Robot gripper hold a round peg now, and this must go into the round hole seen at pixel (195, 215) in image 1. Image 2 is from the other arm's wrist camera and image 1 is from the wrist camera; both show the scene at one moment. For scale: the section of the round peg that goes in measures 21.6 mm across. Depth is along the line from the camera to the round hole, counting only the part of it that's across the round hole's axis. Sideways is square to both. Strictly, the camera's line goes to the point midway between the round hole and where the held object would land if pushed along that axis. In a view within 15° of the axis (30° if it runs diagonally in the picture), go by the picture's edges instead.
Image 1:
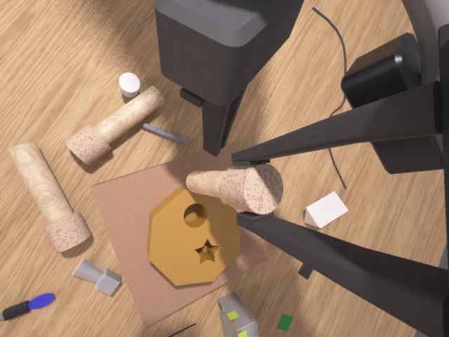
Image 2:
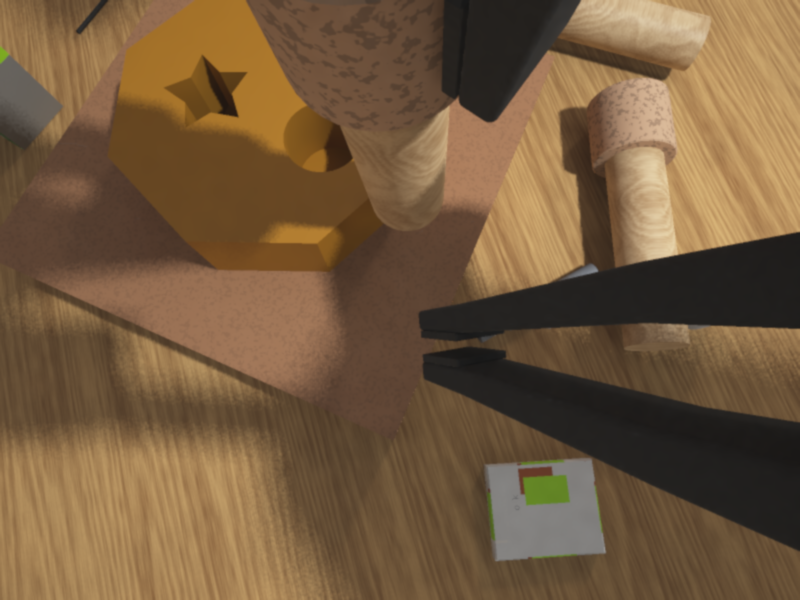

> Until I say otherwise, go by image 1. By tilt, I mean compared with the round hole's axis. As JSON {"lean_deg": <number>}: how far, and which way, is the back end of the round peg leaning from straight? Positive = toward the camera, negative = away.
{"lean_deg": -6}
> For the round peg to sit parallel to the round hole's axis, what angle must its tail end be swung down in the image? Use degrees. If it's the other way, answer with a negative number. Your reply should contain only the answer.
+6
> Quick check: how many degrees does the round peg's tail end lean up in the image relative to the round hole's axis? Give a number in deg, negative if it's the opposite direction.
+6
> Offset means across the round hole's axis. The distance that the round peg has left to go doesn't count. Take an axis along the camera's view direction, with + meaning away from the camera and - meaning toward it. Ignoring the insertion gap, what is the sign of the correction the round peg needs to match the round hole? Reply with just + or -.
+
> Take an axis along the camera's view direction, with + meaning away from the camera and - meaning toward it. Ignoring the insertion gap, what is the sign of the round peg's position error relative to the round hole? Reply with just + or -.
-
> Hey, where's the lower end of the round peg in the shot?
(196, 181)
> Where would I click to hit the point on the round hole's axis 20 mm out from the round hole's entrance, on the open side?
(201, 220)
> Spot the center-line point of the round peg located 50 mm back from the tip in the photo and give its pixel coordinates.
(221, 184)
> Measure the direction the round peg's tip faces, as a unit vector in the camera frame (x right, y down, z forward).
[-0.51, 0.01, 0.86]
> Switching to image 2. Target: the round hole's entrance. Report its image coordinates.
(322, 136)
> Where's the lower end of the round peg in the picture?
(407, 195)
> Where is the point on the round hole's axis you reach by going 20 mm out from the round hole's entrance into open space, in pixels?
(311, 95)
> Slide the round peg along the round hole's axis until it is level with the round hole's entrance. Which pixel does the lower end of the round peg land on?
(407, 201)
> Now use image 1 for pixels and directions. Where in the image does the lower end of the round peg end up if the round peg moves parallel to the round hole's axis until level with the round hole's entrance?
(195, 181)
